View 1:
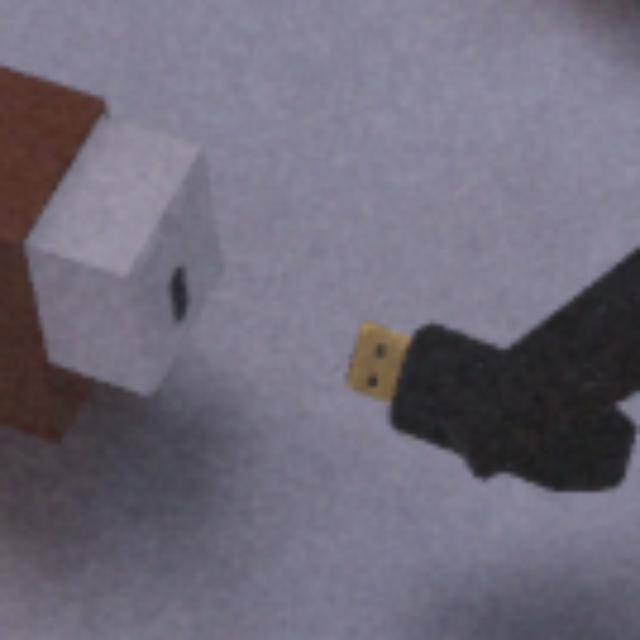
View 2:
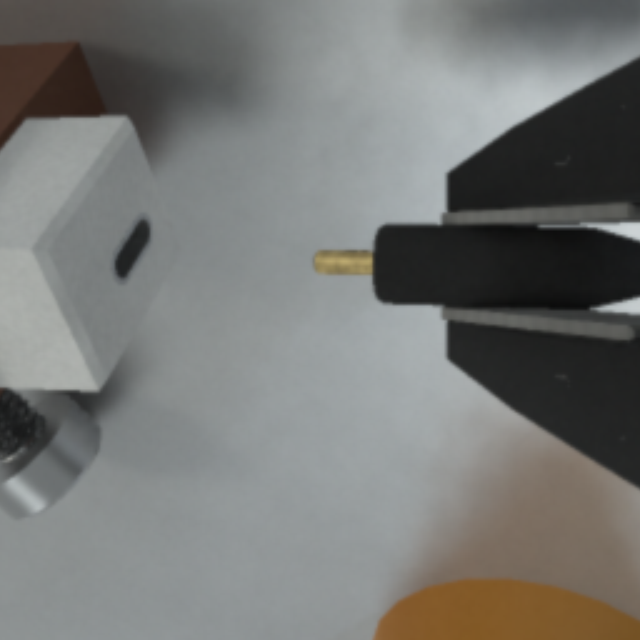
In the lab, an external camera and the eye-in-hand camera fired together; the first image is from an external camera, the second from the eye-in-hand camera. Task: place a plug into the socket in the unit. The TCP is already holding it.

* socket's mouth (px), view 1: (178, 293)
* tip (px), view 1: (355, 353)
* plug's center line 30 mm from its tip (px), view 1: (590, 444)
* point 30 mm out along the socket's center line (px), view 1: (412, 372)
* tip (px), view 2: (326, 261)
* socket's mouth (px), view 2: (132, 248)
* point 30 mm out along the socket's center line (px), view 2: (388, 248)
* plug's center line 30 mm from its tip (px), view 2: (609, 268)
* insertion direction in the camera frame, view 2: [-0.96, 0.00, 0.28]
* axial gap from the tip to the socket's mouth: 23 mm
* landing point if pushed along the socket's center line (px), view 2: (130, 261)
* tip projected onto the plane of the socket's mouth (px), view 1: (174, 292)
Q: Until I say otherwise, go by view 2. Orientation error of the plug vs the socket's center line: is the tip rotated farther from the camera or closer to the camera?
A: closer
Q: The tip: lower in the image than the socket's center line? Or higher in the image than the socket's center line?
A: lower
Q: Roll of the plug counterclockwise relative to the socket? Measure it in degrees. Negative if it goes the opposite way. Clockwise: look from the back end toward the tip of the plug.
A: -39
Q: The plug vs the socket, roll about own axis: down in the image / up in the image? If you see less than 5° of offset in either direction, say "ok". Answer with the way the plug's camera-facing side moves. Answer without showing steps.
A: up
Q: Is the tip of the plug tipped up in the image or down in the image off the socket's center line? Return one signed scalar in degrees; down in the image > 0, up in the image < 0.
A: -1
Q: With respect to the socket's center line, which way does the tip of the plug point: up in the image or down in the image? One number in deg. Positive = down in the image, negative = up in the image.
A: -1
